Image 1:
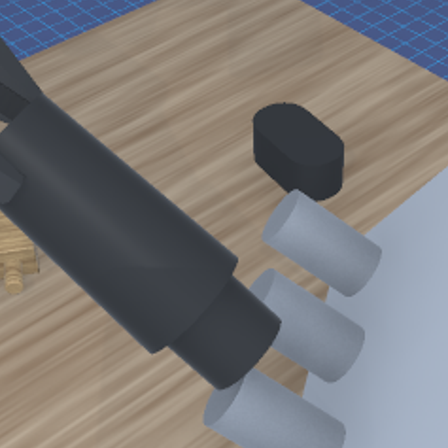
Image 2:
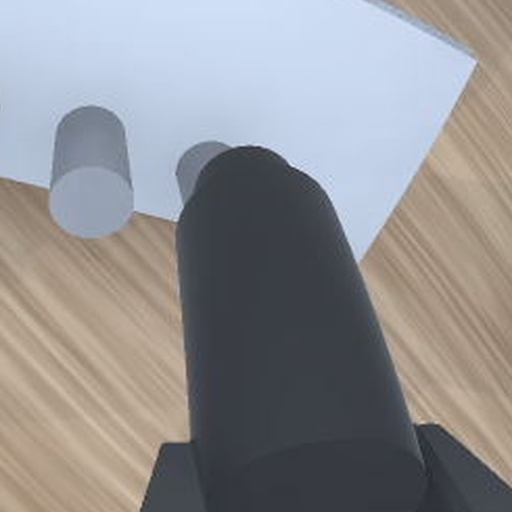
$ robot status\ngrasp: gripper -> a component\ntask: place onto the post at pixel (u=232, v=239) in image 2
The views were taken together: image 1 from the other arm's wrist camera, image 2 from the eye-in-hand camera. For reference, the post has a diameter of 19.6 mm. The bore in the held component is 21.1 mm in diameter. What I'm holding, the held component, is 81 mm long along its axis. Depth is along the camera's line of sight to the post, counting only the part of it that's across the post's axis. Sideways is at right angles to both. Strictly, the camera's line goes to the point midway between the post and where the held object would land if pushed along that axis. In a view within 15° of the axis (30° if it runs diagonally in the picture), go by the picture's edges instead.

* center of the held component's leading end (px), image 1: (248, 353)
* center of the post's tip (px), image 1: (224, 393)
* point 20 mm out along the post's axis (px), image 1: (161, 355)
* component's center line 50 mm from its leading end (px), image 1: (102, 222)
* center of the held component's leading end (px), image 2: (246, 195)
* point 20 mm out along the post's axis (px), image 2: (250, 295)
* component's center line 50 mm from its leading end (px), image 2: (281, 339)
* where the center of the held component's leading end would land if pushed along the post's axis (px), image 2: (243, 189)
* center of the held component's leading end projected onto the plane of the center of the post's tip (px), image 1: (257, 359)
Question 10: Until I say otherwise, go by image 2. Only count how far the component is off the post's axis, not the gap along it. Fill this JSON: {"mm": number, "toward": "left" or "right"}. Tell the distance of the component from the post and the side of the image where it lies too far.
{"mm": 6.7, "toward": "right"}
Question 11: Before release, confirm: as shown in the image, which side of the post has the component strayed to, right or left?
Right
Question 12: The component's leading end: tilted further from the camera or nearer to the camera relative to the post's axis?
further
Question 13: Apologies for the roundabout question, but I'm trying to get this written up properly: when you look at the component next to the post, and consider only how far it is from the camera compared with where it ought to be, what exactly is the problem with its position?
It's too close to the camera
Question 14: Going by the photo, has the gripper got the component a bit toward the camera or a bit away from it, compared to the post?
A bit toward the camera, 13.0 mm.
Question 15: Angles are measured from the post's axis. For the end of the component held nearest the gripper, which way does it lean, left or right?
left
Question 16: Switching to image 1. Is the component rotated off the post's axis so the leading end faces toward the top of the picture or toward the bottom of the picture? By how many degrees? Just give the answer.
down, 10°
